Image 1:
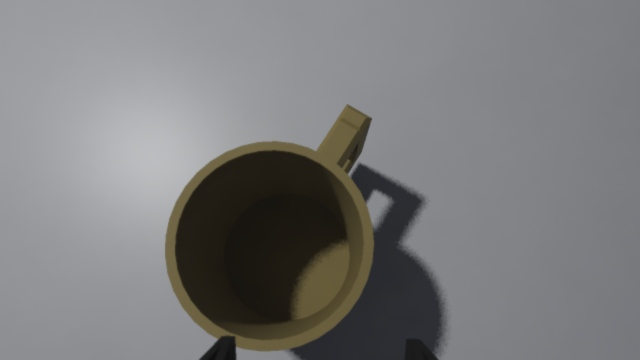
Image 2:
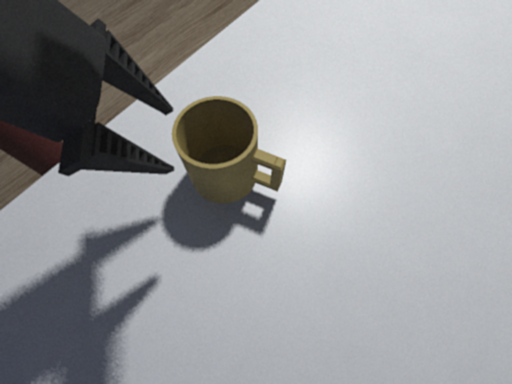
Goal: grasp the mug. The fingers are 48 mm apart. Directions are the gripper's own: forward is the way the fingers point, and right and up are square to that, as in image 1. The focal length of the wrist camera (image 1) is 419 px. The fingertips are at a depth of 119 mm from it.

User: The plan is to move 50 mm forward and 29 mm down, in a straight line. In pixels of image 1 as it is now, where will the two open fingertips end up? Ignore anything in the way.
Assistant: (263, 327) and (378, 329)

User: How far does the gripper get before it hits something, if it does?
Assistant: About 18 mm

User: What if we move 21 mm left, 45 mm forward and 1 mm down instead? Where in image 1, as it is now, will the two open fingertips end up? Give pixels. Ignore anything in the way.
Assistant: (205, 271) and (329, 273)

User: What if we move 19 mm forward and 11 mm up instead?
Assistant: (246, 278) and (396, 280)

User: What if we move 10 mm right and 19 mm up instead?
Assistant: (271, 288) and (448, 291)
